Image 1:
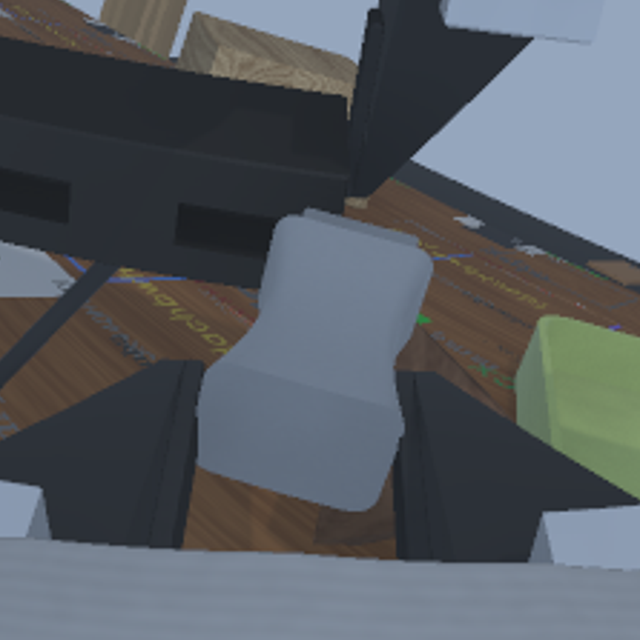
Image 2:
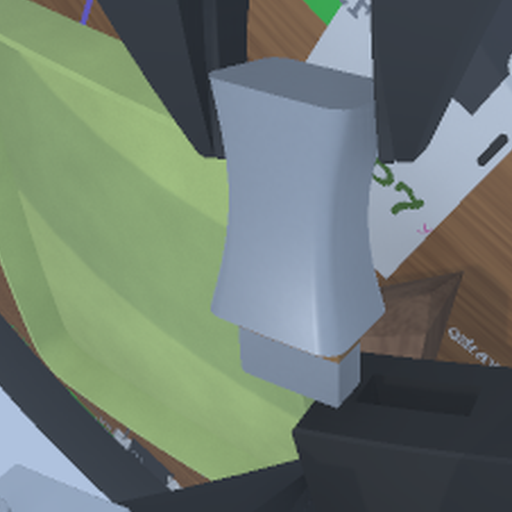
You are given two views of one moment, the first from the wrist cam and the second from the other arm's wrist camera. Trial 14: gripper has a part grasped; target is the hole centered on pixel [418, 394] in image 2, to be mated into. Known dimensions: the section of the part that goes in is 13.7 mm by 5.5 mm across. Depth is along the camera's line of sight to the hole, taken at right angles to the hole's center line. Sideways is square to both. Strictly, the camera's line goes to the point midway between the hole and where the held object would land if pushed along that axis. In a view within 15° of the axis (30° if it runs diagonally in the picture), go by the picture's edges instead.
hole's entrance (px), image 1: (234, 233)
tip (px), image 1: (357, 240)
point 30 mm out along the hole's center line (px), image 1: (208, 386)
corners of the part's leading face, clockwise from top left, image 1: (309, 207), (416, 236), (405, 271), (300, 243)
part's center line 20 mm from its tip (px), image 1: (326, 338)
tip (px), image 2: (300, 379)
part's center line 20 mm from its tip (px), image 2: (298, 226)
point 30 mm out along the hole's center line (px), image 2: (382, 149)
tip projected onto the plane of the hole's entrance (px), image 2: (303, 390)
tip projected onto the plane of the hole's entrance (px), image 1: (357, 233)

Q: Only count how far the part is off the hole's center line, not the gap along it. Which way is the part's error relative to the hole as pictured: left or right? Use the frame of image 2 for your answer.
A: Left

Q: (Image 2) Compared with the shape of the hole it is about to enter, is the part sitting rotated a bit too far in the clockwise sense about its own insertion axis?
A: Yes

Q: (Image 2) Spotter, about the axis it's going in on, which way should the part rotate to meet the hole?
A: Counterclockwise

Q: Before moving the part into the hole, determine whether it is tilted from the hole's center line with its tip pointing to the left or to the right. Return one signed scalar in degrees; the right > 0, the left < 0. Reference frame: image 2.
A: -10.2

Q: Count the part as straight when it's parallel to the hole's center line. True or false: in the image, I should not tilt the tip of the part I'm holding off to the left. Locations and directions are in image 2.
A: True

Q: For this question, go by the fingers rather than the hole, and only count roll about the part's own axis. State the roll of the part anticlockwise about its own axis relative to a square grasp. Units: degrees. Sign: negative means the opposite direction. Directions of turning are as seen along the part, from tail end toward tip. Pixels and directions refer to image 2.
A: -9.5

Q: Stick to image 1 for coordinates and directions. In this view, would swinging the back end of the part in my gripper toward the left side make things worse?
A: Yes

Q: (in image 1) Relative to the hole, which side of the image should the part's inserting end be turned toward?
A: Left
